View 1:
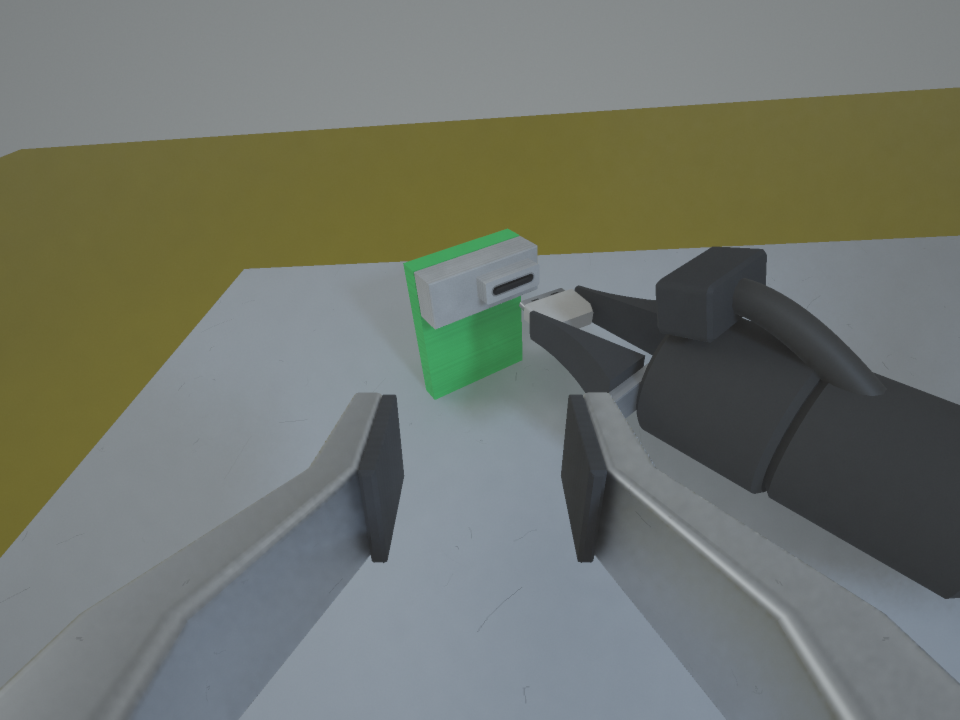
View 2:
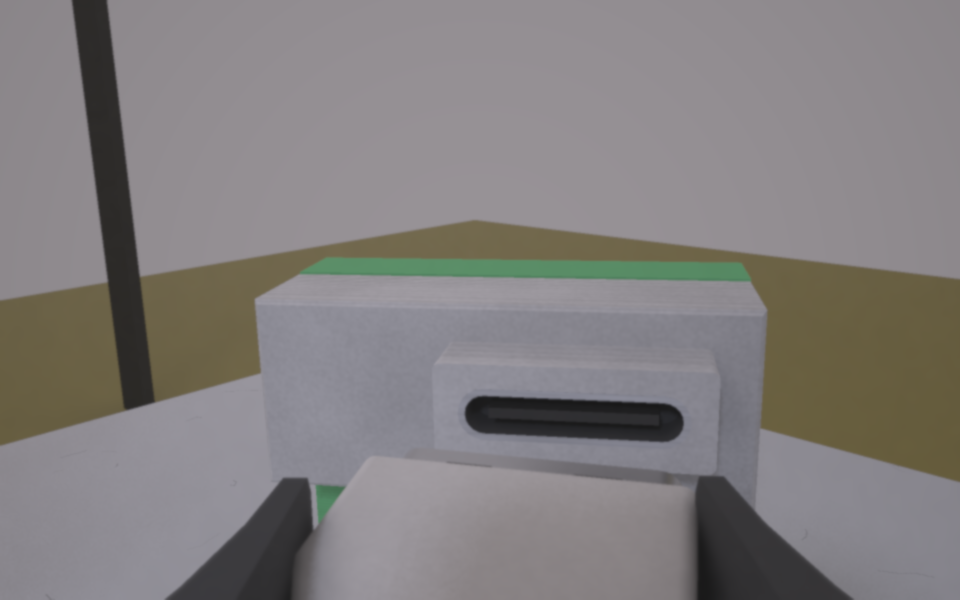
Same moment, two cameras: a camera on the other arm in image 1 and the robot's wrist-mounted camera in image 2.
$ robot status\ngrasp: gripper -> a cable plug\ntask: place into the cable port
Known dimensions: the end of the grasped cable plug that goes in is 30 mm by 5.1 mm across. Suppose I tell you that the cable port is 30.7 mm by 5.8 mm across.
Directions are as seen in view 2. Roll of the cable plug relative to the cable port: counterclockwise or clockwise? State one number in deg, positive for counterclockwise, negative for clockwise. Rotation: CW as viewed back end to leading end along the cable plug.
-1
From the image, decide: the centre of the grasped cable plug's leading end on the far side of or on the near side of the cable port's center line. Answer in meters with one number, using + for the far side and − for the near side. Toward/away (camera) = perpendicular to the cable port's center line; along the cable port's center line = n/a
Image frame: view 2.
-0.005
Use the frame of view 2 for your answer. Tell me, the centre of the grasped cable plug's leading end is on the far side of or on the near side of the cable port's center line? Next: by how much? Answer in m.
near side, 0.005 m
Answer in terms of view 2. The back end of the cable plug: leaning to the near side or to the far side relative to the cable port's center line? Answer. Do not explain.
far side
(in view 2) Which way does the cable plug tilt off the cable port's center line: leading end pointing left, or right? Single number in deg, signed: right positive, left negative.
3
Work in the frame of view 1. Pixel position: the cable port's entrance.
[513, 284]
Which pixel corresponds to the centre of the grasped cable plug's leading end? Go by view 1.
[541, 297]
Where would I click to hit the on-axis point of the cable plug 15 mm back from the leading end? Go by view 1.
[556, 311]
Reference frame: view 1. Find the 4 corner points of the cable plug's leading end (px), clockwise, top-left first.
[519, 301], [562, 286], [562, 294], [519, 308]
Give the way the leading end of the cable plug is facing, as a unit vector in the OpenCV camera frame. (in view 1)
[-0.48, -0.58, 0.66]
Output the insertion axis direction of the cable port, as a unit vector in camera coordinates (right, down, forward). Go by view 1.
[-0.53, -0.50, 0.69]
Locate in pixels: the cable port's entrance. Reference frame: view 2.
[571, 418]
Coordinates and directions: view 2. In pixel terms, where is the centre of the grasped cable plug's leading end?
[537, 478]
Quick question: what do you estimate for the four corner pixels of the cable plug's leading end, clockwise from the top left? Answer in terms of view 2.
[403, 444], [681, 471], [679, 515], [406, 486]
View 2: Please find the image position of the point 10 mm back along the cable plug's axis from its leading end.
[518, 532]
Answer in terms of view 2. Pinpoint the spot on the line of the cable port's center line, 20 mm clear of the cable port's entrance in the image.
[559, 481]
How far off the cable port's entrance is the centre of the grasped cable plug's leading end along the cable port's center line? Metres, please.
0.030 m
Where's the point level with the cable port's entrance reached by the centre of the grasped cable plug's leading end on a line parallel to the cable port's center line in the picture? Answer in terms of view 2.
[561, 383]
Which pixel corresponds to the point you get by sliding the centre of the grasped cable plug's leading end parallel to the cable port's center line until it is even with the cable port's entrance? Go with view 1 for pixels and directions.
[511, 277]
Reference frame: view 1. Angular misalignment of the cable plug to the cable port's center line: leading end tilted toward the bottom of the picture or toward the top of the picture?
up
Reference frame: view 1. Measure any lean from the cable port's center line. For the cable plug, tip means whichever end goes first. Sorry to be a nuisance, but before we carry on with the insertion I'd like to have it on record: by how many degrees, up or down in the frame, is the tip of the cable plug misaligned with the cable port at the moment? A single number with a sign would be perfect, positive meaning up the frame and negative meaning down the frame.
+6°
